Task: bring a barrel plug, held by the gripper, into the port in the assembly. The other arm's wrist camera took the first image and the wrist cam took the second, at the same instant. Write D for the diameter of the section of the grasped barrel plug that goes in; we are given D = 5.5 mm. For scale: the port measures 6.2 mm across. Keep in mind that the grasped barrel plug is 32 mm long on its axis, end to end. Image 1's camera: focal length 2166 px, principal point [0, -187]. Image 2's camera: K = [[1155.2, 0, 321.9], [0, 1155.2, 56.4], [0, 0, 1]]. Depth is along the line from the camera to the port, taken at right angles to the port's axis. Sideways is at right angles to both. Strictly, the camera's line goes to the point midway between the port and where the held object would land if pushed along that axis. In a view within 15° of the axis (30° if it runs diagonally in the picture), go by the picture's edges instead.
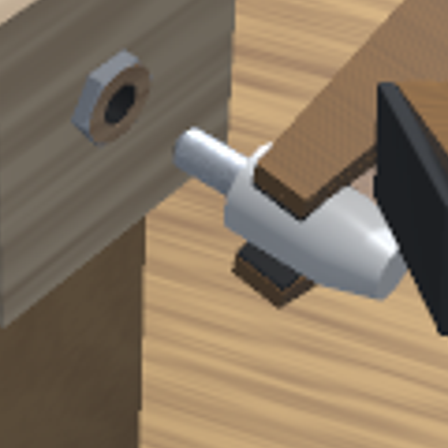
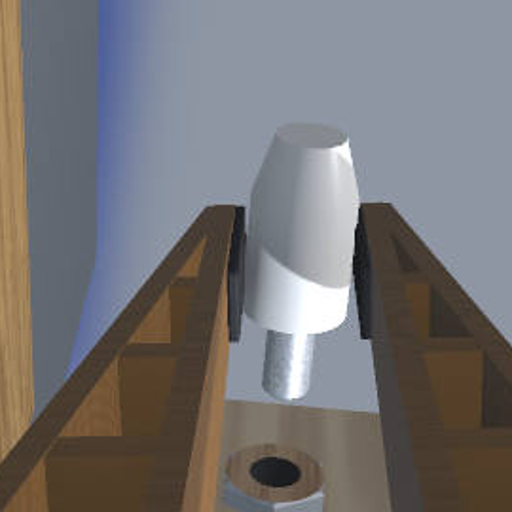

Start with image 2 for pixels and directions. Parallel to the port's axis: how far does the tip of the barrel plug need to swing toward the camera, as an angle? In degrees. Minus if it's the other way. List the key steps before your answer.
If it were straight, the barrel plug would be seen about 61° from end-on
It's seen about 57° from end-on
Its tail end leans 61 - 57 = 4° toward the camera, so its tip points away from the camera
Final answer: +4

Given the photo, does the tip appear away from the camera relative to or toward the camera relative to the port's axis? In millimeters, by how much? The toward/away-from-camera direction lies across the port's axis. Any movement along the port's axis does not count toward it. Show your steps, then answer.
Image 2: tip at [284, 391], port at [275, 472]
Image 1: tip at [182, 144], port at [120, 104]
Let g be the gap along the axis, d the offset away from image 2's camera, and s the offset to the right in image 2
s ≈ 0.0 mm
In image 2 it looks 8.9 mm out along the axis: 0.84 g + 0.54 d = 8.9
In image 1 it looks 9.2 mm out along the axis: 0.88 g - 0.32 d - 0.36 s = 9.2
Solving: g = 10.5 mm, d = 0.1 mm
Final answer: 0.1 mm away
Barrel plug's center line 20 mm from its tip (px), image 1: [312, 222]
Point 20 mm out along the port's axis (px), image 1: [239, 182]
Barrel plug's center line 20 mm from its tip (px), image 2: [301, 234]
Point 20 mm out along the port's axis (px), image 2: [293, 316]
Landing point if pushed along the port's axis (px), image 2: [275, 472]
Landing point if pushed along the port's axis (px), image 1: [120, 104]

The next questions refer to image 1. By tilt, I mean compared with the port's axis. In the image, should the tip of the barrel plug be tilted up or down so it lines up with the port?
up

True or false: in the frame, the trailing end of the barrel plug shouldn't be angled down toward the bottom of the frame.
False

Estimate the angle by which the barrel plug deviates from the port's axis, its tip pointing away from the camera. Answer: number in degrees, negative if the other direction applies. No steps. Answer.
-3

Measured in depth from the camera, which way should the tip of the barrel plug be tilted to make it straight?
Away from the camera
